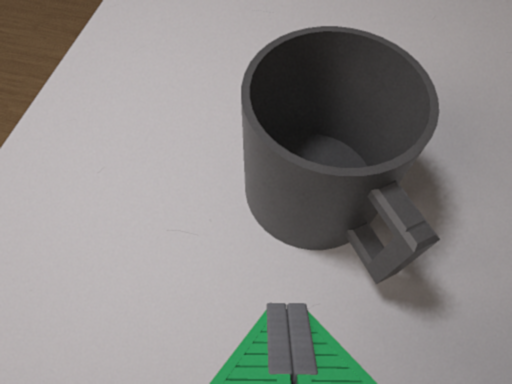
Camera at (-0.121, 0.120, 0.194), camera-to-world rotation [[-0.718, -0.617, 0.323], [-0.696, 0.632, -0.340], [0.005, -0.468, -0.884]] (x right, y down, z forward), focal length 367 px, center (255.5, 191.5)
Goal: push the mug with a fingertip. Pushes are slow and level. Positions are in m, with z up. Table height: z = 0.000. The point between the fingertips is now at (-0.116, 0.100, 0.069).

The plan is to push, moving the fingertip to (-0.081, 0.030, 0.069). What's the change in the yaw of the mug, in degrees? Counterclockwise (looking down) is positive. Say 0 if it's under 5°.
0

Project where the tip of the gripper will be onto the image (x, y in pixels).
(334, 135)

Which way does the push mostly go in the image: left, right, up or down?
up

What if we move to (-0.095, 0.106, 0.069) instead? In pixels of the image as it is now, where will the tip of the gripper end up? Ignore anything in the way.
(225, 291)

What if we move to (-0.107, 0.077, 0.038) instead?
(299, 277)

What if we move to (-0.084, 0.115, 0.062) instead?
(189, 292)

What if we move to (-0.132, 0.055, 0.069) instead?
(403, 260)

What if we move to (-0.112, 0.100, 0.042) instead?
(272, 326)
